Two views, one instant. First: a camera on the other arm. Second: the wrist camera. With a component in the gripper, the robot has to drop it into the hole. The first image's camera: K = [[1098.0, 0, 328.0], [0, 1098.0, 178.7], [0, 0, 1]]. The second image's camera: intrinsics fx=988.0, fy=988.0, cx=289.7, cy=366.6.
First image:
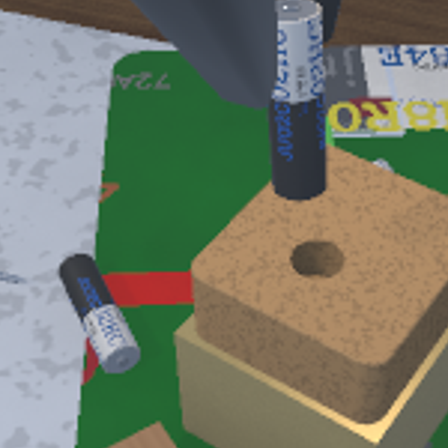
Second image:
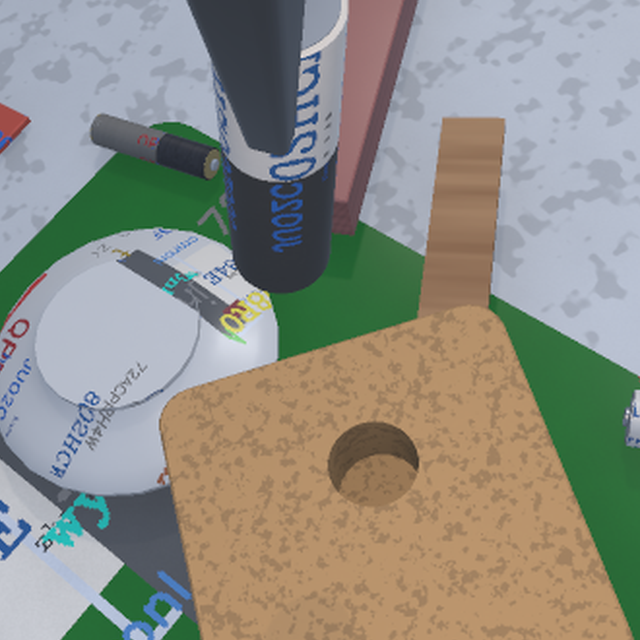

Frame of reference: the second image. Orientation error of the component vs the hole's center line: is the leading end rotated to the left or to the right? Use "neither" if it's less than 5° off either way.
Left
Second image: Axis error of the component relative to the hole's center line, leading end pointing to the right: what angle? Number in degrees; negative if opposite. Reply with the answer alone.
-9
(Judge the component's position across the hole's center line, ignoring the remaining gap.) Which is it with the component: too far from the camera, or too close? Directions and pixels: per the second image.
Too far from the camera, 17.4 mm.
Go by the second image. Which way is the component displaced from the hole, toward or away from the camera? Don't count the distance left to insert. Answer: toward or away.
away
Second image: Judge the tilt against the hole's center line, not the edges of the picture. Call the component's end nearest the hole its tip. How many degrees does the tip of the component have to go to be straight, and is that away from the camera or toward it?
7°, toward the camera
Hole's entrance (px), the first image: x=317, y=259
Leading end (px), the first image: x=300, y=186
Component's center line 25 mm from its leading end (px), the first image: x=295, y=102
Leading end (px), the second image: x=281, y=251
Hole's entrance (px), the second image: x=372, y=463
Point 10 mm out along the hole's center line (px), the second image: x=367, y=441
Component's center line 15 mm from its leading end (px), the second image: x=280, y=194
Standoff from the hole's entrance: 45.7 mm
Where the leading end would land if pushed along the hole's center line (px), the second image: x=325, y=386
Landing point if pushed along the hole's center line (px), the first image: x=297, y=302
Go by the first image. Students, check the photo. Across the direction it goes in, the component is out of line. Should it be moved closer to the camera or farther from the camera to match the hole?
Farther
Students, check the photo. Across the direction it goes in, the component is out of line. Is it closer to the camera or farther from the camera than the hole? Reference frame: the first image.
Closer
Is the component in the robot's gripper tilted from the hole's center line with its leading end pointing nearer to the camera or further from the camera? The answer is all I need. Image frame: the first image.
Nearer
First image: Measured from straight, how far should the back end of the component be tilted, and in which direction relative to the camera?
10°, toward the camera
